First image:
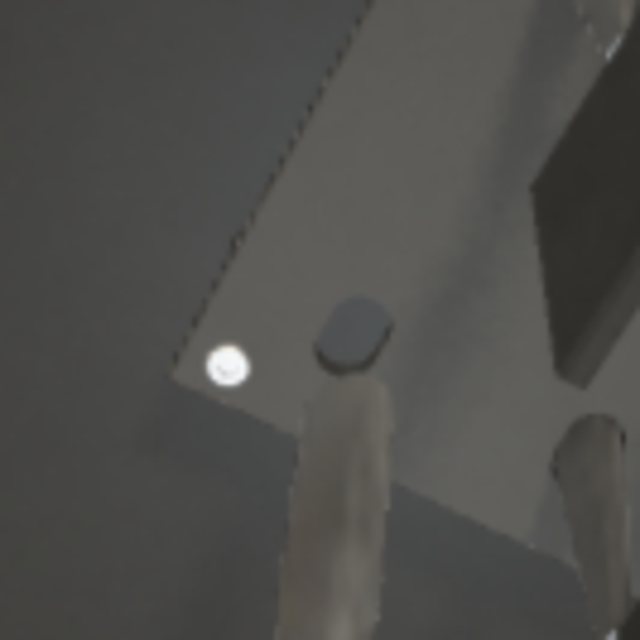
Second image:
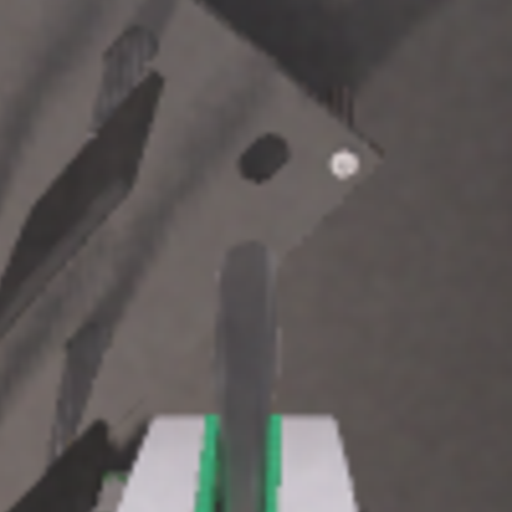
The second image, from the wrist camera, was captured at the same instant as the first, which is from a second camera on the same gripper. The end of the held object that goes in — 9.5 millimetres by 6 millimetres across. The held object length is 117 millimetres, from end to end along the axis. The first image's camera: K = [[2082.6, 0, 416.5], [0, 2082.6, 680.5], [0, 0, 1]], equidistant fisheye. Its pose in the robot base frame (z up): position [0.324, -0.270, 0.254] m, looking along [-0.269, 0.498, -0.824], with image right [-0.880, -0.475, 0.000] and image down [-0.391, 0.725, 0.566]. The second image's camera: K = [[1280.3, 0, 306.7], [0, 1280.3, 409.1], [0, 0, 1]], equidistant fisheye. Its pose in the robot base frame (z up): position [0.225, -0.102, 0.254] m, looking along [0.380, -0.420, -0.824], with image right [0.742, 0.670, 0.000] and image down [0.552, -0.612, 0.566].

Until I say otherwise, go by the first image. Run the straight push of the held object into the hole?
No. Tilt the held object's rear end 2° closer to the camera, pivoting on its leading end. Roll it 36° counterclockwise, as seen from its rear end. Shift the held object 6.2 mm farther from the camera. Then slide it straight in.

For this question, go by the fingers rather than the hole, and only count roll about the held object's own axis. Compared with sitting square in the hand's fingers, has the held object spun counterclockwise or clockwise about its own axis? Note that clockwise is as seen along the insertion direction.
counterclockwise
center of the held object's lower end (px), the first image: [350, 391]
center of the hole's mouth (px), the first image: [352, 337]
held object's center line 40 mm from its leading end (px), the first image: [327, 611]
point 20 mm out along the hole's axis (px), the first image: [347, 416]
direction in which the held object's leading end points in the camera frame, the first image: [0.02, -0.59, 0.80]
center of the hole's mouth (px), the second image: [263, 158]
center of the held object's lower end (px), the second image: [248, 251]
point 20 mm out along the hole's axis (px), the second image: [260, 204]
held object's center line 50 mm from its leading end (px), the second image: [244, 412]
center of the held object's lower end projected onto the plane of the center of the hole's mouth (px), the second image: [253, 187]
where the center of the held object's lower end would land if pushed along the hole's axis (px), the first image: [356, 289]

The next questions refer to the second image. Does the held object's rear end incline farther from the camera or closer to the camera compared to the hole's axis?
closer

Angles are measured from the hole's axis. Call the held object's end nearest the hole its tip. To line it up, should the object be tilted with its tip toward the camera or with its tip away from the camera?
Tilt it 2° with its tip toward the camera.
